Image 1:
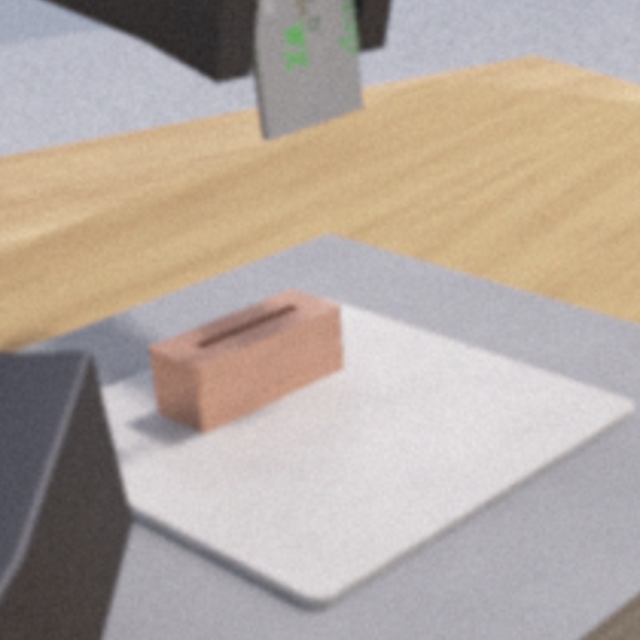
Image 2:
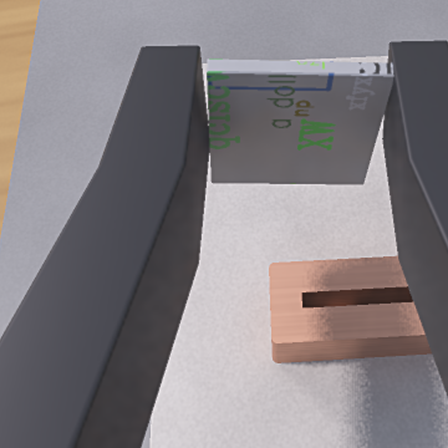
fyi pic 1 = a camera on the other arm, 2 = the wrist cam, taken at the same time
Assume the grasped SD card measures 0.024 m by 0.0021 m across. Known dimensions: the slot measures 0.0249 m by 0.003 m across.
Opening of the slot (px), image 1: (247, 325)
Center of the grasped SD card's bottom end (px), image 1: (314, 124)
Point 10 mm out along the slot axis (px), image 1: (243, 278)
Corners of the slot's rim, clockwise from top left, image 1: (192, 345), (290, 304), (300, 307), (202, 348)
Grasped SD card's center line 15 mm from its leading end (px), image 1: (305, 47)
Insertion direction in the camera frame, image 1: [0.02, 0.93, 0.36]
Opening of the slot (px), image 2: (366, 296)
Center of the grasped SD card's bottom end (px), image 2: (287, 178)
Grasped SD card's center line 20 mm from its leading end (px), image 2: (295, 114)
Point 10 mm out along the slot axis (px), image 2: (371, 278)
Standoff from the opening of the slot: 39 mm
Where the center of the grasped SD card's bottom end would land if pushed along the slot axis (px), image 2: (286, 265)
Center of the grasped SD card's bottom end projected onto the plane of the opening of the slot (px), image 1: (327, 310)
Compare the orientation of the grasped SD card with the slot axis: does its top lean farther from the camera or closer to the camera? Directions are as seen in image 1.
Closer
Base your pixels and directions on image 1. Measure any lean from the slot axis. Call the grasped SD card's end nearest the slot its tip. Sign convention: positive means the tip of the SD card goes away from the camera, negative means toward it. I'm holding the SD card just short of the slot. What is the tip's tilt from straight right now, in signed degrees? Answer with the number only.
2
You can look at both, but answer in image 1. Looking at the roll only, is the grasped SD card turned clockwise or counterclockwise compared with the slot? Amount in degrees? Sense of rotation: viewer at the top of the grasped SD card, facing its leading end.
2° clockwise
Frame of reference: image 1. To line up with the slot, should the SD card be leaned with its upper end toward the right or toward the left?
Its upper end should be leaned toward the right.
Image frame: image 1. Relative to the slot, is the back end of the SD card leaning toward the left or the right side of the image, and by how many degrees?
Toward the left side, 2 degrees
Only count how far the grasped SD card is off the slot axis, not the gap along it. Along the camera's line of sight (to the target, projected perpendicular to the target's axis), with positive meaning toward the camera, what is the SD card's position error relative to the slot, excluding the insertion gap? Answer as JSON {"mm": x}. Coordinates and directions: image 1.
{"mm": -4}
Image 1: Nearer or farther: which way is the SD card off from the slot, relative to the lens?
Farther
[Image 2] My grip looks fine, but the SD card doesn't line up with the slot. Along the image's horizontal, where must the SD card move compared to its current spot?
To the right of it.
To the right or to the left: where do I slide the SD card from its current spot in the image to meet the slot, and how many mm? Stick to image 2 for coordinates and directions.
To the right, 16 mm
